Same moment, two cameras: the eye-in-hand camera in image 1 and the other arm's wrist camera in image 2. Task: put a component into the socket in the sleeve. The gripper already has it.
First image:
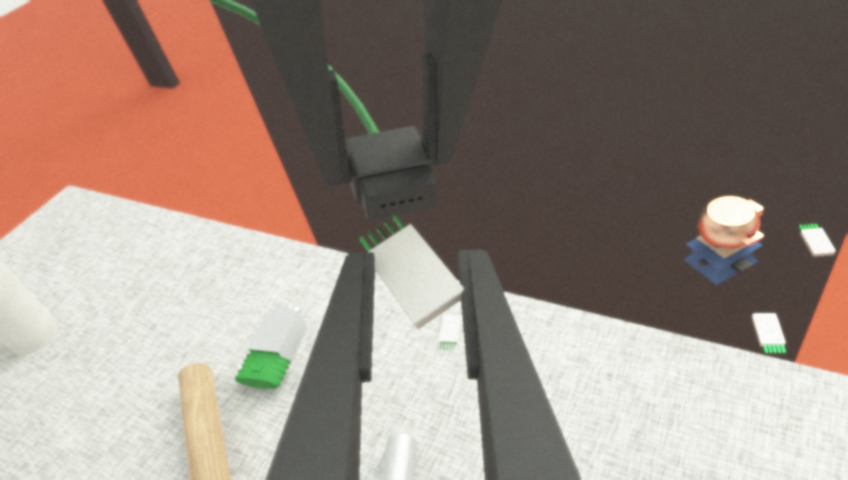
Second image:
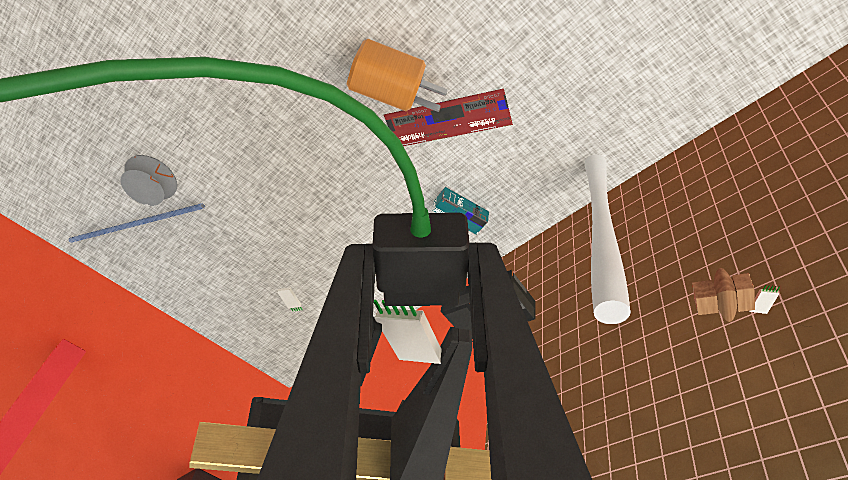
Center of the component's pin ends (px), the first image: (377, 227)
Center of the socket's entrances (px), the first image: (402, 202)
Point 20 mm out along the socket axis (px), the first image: (423, 257)
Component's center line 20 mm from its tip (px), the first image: (417, 279)
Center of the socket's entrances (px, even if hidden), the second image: (421, 291)
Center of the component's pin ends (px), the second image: (391, 301)
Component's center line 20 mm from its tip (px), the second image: (412, 339)
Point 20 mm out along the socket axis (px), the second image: (422, 333)
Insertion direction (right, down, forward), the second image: [-0.01, -0.66, -0.75]
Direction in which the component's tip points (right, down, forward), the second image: [-0.27, -0.63, -0.73]
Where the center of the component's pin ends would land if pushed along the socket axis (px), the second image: (390, 288)
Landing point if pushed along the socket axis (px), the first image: (372, 212)
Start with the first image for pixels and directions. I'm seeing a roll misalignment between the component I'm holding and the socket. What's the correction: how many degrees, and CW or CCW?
15.0° CW
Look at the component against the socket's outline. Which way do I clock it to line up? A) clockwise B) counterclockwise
A
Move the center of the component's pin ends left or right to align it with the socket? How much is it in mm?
8.2 mm right
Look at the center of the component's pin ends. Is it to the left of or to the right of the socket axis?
Left
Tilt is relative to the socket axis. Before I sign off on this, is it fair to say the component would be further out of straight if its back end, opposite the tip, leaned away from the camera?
Yes
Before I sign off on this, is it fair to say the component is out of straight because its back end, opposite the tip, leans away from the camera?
Yes
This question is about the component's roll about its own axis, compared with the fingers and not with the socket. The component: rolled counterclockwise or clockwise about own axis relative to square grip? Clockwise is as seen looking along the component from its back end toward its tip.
Counterclockwise
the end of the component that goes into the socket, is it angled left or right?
left
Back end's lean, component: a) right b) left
a
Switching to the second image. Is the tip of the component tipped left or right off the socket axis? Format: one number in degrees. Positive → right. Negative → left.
-15.0
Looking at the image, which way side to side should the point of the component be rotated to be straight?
Right
